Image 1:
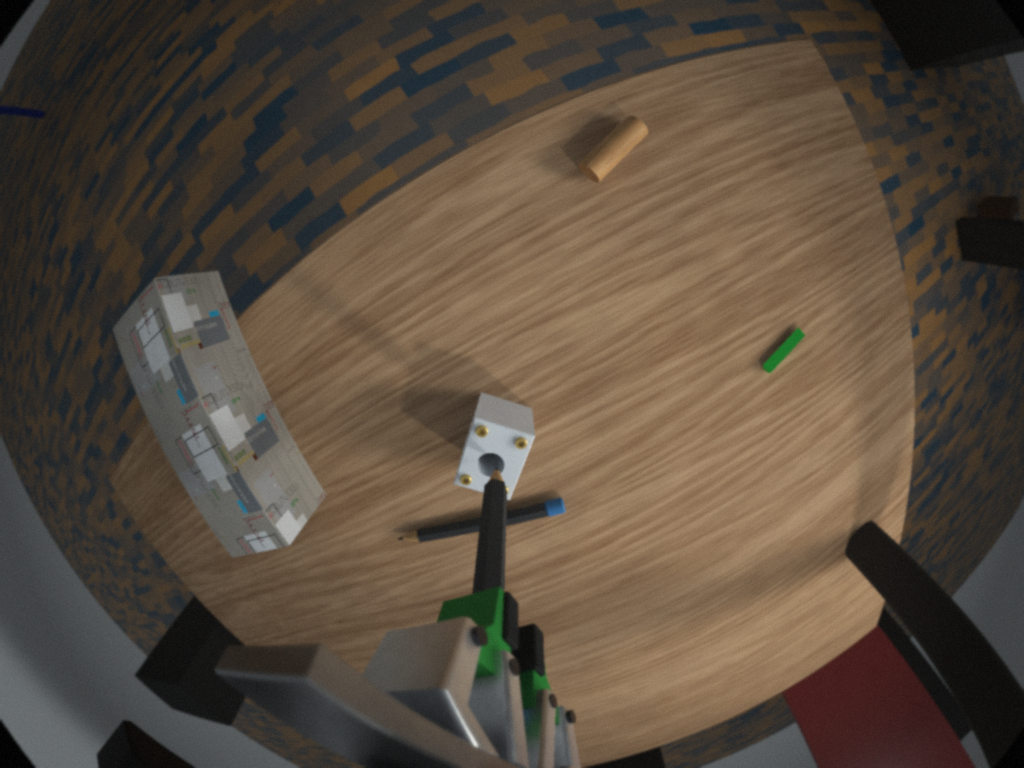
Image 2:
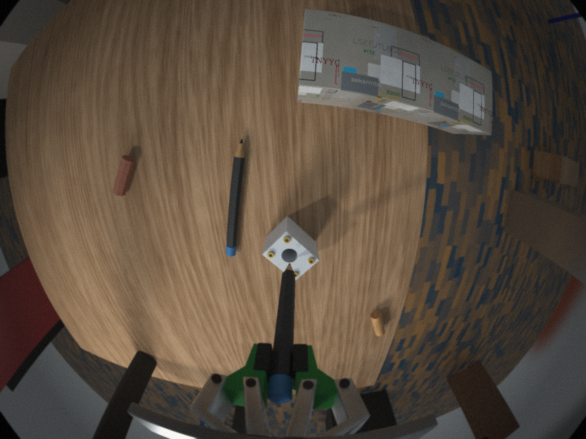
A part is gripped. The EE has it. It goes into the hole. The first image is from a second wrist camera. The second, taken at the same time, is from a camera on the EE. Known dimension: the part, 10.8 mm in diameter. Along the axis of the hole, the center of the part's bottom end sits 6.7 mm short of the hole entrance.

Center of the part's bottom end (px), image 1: [497, 468]
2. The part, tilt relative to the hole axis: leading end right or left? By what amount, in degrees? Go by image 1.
1 deg left
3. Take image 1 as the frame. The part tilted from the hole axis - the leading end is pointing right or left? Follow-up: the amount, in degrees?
1 deg left
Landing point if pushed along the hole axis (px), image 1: [497, 461]
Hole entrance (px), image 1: [490, 464]
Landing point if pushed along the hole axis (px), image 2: [289, 259]
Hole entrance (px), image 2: [289, 255]
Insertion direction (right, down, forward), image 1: [0.00, -0.29, 0.96]
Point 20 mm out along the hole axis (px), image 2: [289, 267]
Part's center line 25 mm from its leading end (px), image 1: [495, 497]
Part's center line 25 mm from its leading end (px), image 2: [288, 280]
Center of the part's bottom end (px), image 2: [289, 263]
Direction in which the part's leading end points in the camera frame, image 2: [0.02, -0.32, 0.95]
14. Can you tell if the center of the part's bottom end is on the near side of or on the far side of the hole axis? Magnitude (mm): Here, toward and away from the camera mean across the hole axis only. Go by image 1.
2.3 mm to the near side
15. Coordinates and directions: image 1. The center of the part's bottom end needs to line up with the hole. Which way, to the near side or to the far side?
Far side
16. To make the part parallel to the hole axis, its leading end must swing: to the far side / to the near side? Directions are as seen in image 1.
Far side
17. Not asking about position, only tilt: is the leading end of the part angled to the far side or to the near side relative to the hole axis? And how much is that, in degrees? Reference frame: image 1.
2 deg to the near side
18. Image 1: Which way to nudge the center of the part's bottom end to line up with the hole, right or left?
Left
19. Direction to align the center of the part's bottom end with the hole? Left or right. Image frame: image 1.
Left
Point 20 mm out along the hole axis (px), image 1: [488, 485]
